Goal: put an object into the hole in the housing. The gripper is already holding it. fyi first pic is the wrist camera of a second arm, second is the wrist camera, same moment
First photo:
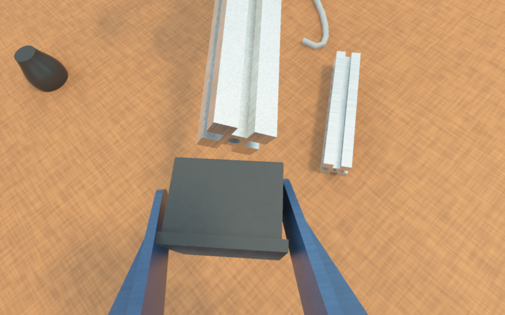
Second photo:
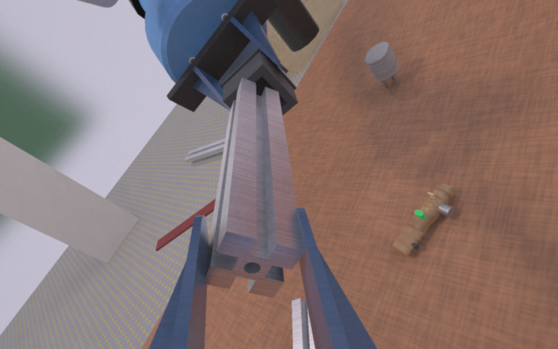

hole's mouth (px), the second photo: (260,102)
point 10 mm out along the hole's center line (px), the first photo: (235,149)
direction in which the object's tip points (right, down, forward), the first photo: [-0.06, 0.95, -0.32]
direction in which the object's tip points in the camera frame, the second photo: [-0.06, -0.57, 0.82]
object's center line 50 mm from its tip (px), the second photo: (253,150)

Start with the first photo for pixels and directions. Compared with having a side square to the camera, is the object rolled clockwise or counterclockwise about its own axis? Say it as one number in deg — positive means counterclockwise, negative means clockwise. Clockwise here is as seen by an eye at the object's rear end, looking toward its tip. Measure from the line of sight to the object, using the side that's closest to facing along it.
19

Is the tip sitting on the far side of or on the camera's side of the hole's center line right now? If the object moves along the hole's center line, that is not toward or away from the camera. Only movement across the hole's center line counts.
camera's side
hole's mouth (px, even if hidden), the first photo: (233,176)

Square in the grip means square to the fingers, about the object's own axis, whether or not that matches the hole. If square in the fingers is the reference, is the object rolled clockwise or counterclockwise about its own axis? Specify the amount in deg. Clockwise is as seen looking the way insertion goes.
clockwise, 23 degrees

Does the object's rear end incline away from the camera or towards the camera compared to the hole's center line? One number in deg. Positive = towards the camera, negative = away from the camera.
4

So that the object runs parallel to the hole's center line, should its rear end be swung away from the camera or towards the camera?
away
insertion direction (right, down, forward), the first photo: [-0.06, 0.92, -0.39]
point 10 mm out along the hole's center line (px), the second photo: (262,110)
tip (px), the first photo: (234,140)
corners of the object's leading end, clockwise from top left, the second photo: (242,77), (278,91), (264,124), (229,111)
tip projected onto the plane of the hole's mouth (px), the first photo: (231,170)

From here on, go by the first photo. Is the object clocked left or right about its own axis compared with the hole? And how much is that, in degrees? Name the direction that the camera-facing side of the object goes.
right, 26 degrees

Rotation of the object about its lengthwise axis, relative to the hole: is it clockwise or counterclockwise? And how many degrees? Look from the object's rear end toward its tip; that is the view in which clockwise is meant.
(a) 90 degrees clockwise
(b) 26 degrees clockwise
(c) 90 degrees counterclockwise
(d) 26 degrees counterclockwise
d
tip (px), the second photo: (253,102)
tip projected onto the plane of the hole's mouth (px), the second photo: (252,94)
